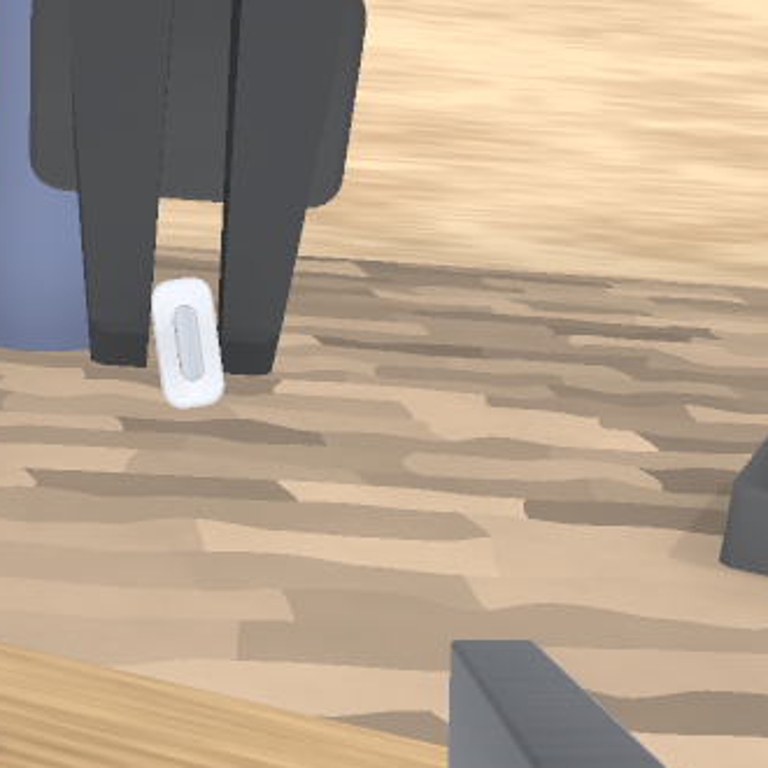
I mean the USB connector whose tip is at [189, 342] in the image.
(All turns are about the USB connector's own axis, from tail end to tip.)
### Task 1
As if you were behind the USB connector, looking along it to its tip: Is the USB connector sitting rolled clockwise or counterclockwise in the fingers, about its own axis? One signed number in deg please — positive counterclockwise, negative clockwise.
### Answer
-12.1
